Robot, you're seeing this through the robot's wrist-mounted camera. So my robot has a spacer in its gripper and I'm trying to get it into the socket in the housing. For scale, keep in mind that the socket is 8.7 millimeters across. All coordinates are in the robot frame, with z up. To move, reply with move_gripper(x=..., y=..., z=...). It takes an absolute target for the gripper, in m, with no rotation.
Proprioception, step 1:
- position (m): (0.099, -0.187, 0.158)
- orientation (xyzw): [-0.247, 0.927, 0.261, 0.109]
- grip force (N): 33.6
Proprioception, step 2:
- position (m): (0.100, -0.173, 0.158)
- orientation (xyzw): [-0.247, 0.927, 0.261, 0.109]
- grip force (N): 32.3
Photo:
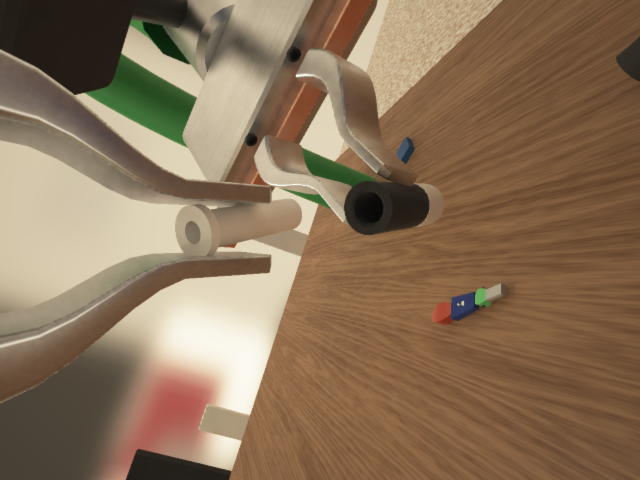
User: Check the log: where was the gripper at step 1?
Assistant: (0.099, -0.187, 0.158)
